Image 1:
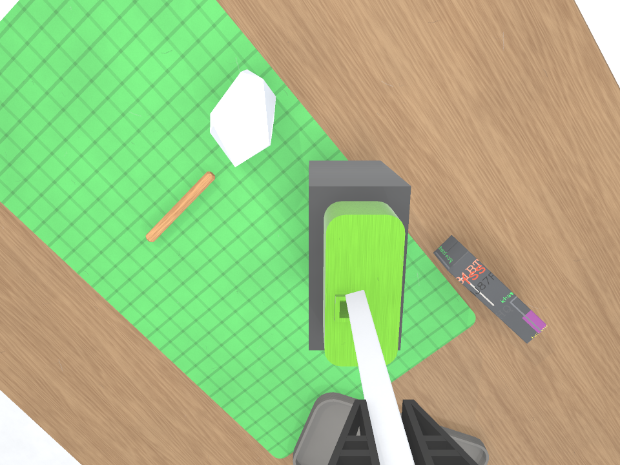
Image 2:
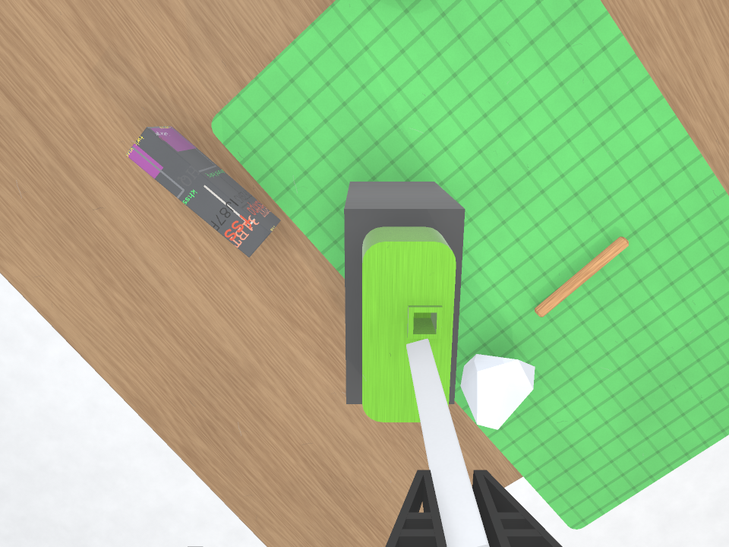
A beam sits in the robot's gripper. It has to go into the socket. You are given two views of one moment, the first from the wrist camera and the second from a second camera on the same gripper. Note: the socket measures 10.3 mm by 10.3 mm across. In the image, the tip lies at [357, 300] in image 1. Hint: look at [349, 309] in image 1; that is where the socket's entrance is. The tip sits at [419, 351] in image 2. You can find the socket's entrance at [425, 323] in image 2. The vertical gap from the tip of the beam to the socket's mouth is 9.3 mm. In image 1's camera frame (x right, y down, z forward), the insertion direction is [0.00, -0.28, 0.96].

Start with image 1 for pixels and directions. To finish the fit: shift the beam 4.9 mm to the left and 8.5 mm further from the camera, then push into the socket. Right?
Not yet. Twist the beam 17 degrees clockwise, as seen from its rear end. Then make that move, and slide it straight in.

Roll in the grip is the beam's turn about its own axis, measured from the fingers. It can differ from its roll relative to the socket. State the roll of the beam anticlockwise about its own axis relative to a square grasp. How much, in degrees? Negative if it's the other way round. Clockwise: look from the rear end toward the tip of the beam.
17
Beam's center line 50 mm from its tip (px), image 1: [369, 354]
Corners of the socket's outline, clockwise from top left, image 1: [339, 300], [359, 300], [358, 318], [339, 318]
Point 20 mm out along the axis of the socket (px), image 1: [352, 327]
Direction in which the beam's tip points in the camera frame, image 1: [0.00, -0.28, 0.96]
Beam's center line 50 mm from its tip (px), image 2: [435, 414]
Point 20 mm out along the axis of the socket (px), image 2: [430, 341]
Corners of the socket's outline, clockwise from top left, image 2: [413, 312], [437, 312], [436, 334], [413, 334]
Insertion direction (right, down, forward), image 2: [0.00, -0.28, 0.96]
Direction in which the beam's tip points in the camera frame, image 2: [0.00, -0.28, 0.96]
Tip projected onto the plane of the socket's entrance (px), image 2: [417, 342]
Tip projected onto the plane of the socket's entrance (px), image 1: [355, 293]
